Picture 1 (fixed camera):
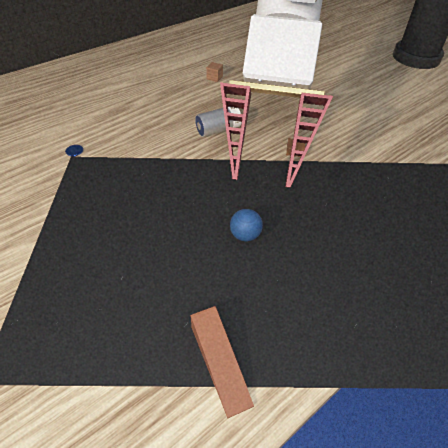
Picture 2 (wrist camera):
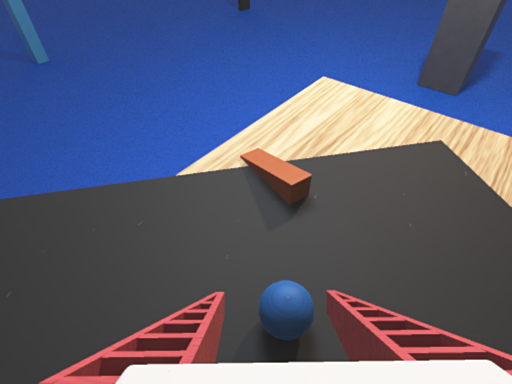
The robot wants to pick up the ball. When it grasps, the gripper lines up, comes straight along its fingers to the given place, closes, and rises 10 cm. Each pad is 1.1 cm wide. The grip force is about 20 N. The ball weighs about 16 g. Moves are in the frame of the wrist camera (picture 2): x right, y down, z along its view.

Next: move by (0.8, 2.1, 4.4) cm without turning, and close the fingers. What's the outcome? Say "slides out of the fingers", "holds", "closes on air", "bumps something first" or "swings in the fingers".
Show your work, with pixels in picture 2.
Open fingertips: (244, 311) and (324, 310)
Their height above the table: 2.1 cm
Way in: clear.
The fingers overlap it by 1.5 cm from their tips.
Width at the pads: 3.6 cm
Once gripped, the pads press on it about 15° from head-on.
Weight: about 16 g
Center of mass: (286, 309)
The pads can hold that.
Answer: holds

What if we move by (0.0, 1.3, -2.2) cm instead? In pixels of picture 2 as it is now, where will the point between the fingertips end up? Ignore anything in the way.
(278, 347)

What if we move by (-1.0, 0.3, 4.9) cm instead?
(256, 281)
